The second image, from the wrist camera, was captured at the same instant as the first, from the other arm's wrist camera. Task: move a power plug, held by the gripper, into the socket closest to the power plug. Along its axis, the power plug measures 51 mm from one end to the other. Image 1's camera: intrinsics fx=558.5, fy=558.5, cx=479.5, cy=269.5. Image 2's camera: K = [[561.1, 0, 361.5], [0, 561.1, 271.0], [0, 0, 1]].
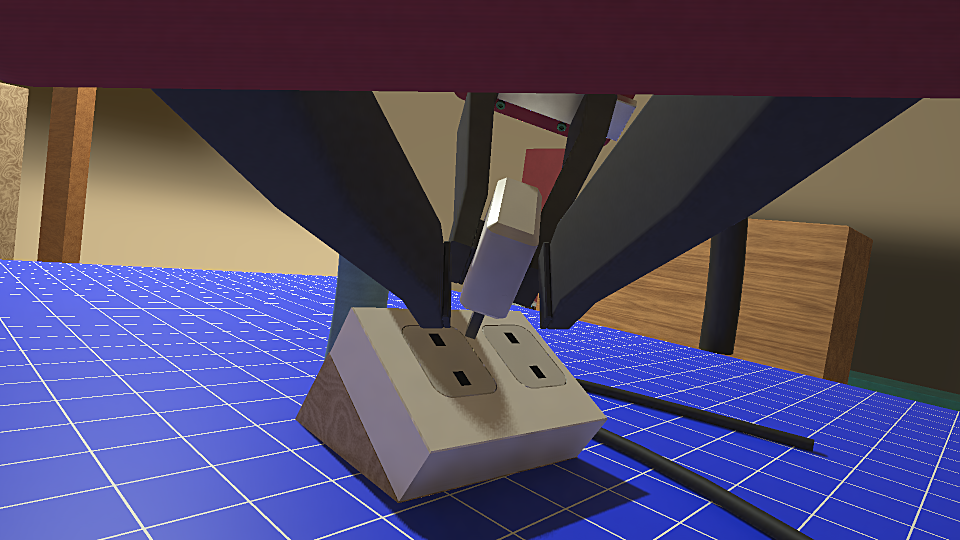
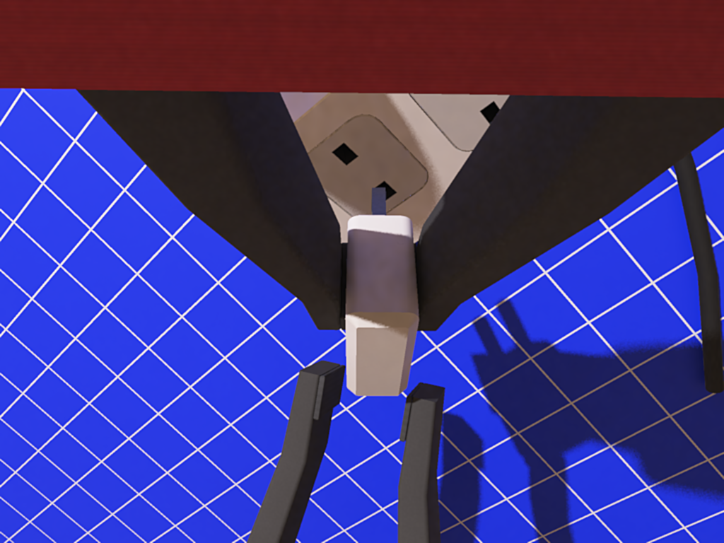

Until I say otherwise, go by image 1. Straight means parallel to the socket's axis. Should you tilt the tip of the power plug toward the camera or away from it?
toward

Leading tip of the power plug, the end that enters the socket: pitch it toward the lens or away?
Toward the lens

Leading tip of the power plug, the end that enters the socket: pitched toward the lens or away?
Away

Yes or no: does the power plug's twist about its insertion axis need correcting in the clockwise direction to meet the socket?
No

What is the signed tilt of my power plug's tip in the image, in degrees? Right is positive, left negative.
7°
